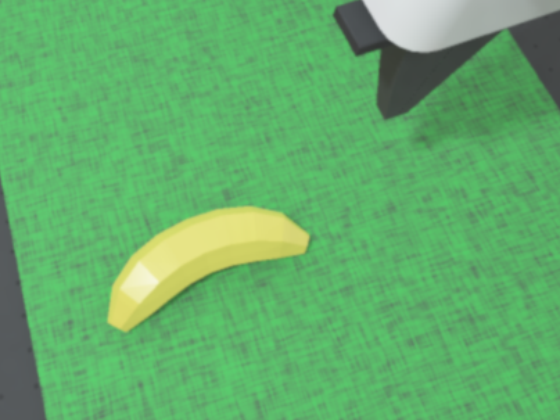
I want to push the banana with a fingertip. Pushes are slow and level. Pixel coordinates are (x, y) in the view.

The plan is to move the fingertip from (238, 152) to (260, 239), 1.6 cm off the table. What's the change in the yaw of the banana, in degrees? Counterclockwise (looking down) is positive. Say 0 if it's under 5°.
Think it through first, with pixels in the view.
In the view, it goes mostly down.
The center of mass is at (201, 253).
The push's line passes right of the center of mass.
Pushing down, right of the center of mass, turns it clockwise.
Answer: -22
